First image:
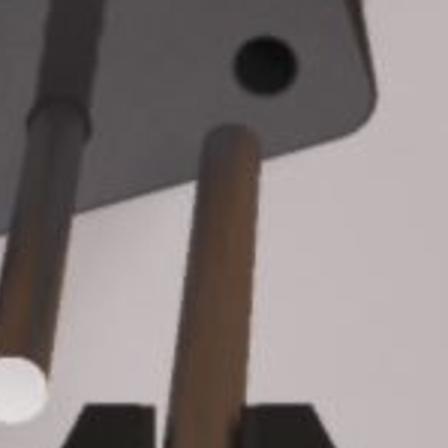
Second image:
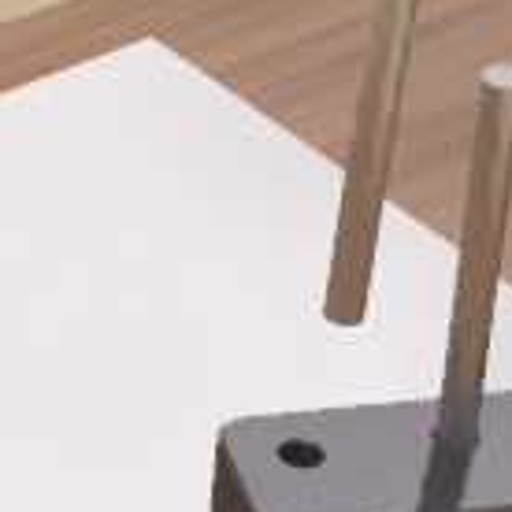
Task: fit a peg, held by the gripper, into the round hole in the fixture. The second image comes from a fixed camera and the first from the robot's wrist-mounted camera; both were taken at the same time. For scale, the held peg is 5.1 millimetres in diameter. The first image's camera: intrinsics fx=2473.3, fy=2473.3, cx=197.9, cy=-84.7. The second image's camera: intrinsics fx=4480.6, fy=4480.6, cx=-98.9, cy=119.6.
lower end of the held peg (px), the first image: (231, 151)
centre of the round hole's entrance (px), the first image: (265, 66)
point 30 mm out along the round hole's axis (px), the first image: (272, 192)
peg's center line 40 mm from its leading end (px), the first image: (210, 367)
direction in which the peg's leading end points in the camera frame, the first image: [0.05, -0.27, 0.96]
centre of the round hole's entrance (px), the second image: (301, 453)
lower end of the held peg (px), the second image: (343, 314)
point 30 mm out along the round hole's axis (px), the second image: (323, 251)
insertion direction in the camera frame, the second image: [-0.04, 0.84, 0.55]
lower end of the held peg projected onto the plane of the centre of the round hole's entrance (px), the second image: (327, 455)
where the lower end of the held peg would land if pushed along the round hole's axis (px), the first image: (230, 66)

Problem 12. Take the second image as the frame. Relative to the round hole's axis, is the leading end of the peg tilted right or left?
left

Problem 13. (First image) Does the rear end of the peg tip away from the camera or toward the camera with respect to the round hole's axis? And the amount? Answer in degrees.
0°
